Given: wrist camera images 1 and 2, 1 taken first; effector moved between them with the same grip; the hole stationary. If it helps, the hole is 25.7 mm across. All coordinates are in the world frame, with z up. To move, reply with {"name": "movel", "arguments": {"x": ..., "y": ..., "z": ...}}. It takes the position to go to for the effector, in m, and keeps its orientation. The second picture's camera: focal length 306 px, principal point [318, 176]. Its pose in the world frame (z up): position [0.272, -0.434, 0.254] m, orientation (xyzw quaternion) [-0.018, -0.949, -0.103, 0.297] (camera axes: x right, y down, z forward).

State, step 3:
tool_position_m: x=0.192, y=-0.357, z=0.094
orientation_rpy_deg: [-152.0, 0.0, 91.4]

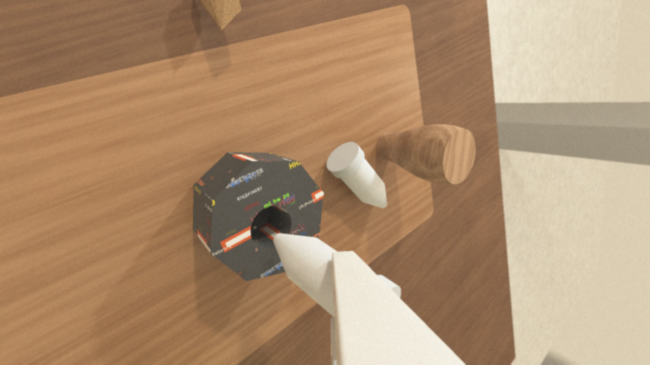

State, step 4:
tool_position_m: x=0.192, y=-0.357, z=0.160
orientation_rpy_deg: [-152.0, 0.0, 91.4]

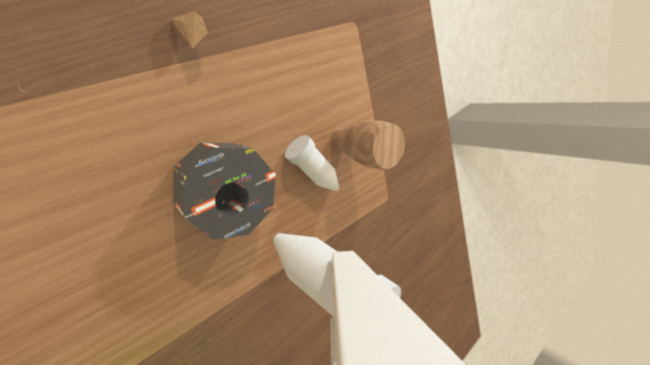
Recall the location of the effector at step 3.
x=0.192, y=-0.357, z=0.094
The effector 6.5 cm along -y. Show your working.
Now at x=0.192, y=-0.357, z=0.160
Move by x=0.000, y=-0.065, z=0.000
x: 0.192 + 0.000 = 0.192
y: -0.357 - 0.065 = -0.422
z: 0.160 + 0.000 = 0.160
Final answer: {"name": "movel", "arguments": {"x": 0.192, "y": -0.422, "z": 0.160}}
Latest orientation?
[-152.0, 0.0, 91.4]
